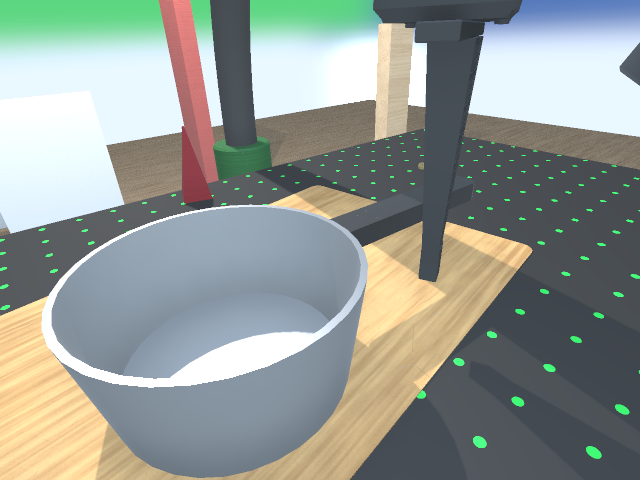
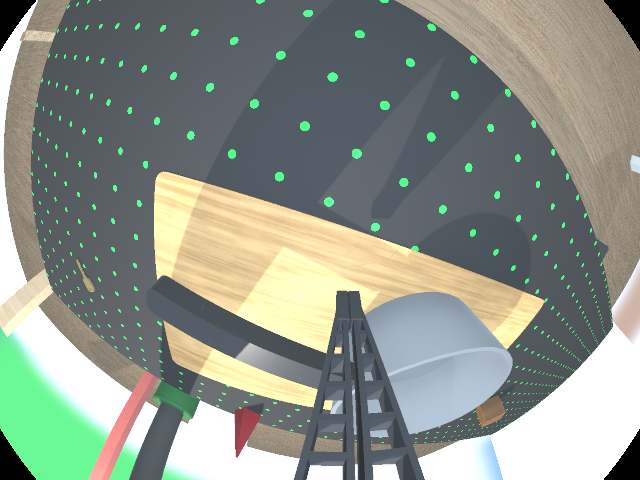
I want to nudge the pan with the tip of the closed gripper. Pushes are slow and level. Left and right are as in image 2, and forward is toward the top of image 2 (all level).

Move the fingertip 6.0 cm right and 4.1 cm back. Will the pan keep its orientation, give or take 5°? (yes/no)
no
